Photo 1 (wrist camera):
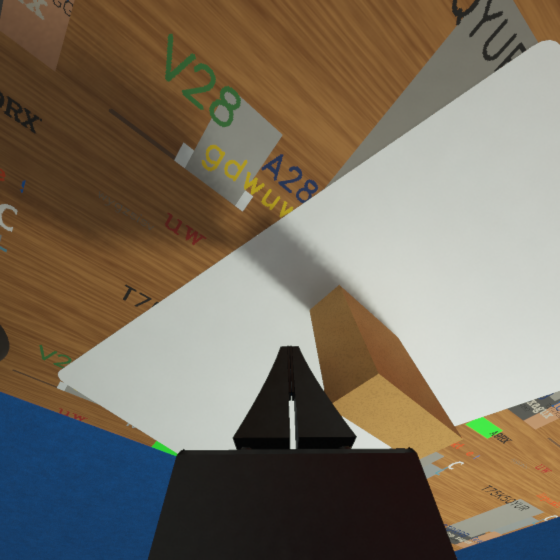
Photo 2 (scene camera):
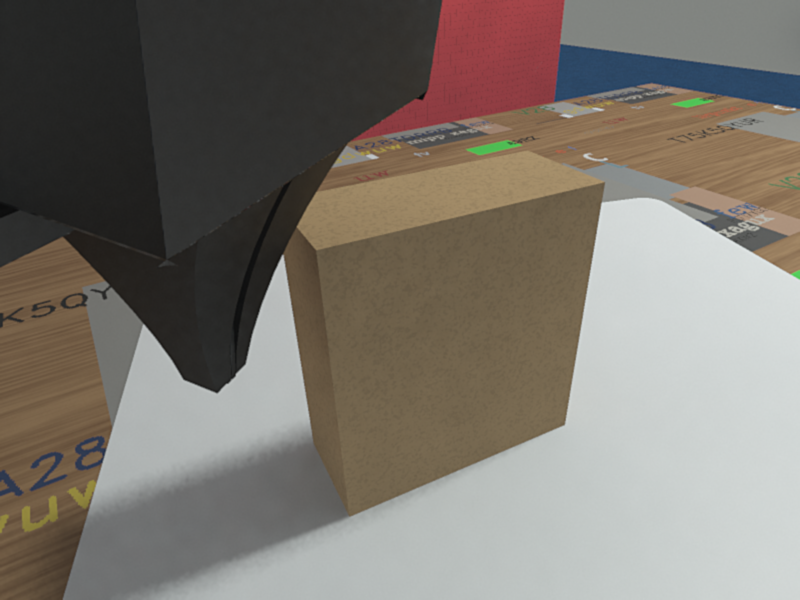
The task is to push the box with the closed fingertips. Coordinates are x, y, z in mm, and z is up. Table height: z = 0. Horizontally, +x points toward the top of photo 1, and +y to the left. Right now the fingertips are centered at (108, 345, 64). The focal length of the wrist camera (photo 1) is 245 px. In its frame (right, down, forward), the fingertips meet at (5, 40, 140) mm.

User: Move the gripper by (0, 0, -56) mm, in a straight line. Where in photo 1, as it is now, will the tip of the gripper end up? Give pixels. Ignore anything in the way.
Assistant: (286, 297)

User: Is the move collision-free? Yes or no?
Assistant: No
